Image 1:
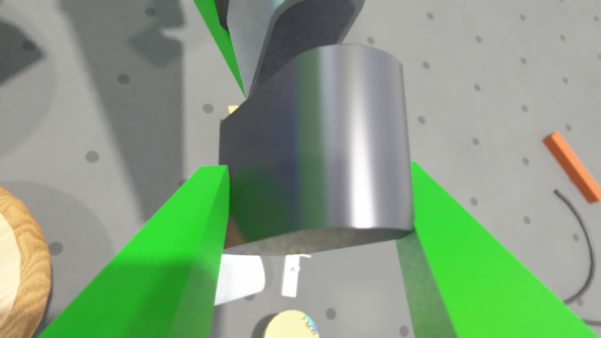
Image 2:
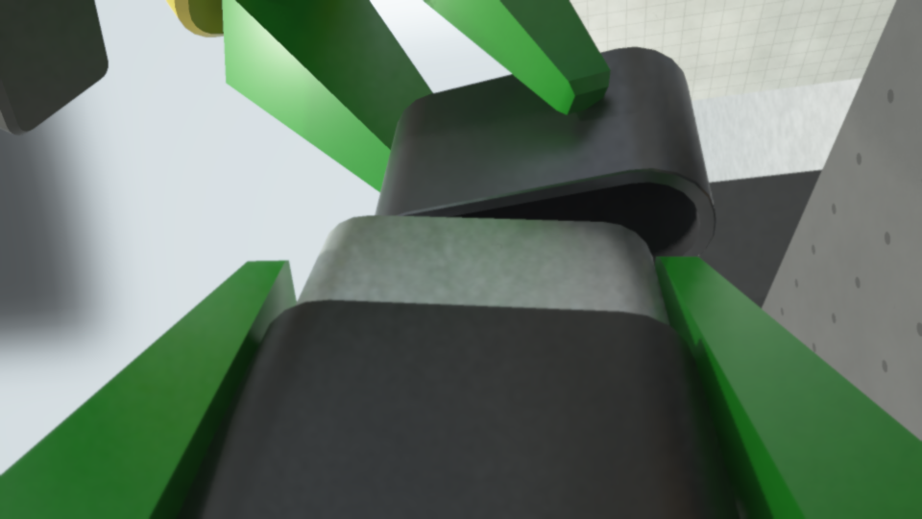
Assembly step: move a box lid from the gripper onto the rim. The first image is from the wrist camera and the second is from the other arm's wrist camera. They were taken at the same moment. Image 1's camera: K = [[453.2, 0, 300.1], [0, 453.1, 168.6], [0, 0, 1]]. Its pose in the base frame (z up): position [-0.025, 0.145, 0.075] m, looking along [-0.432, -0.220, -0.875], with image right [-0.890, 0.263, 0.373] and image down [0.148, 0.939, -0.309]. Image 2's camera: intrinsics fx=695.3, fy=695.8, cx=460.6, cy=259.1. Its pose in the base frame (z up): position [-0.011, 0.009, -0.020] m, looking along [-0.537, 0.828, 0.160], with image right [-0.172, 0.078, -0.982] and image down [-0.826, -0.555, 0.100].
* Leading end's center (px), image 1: [299, 104]
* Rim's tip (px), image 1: [296, 59]
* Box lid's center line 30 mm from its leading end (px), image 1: [301, 231]
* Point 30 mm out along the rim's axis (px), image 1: [333, 187]
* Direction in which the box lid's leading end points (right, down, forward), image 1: [-0.02, -0.96, 0.27]
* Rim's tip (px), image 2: [484, 269]
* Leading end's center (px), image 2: [532, 246]
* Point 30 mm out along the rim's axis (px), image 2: [493, 181]
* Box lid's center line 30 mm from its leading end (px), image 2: [536, 133]
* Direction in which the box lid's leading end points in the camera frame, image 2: [-0.09, 0.74, -0.66]
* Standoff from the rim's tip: 7.6 mm
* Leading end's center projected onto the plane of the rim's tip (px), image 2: [532, 272]
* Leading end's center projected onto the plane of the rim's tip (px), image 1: [291, 75]

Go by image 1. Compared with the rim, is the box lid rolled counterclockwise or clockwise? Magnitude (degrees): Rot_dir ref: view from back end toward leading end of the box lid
Clockwise, 17°

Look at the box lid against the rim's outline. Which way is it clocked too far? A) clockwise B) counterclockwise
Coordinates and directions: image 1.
A

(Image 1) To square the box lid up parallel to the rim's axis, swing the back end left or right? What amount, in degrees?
Right, 14°

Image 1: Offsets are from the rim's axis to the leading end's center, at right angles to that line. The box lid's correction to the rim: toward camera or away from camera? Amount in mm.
Toward camera, 7.2 mm.

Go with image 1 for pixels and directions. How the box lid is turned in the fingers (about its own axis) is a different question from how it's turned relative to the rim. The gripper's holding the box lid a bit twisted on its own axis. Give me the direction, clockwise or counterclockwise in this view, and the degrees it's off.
Clockwise, 32°

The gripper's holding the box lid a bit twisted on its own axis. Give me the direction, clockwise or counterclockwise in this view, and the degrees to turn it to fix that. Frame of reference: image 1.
Counterclockwise, 32°

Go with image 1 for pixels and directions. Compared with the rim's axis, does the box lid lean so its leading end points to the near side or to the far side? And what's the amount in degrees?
Far side, 4°

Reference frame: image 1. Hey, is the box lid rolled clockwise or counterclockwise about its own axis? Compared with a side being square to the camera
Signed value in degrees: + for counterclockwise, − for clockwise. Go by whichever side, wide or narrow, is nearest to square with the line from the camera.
-31
